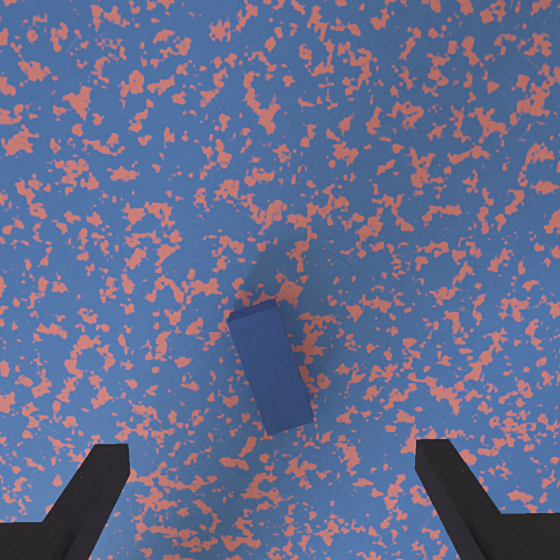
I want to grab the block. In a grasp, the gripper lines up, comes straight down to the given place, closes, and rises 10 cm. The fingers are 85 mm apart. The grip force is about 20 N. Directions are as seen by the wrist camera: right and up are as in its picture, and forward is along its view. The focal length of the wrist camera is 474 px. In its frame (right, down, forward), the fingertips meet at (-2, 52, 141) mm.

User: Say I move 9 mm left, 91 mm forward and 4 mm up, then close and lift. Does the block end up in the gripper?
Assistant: Yes
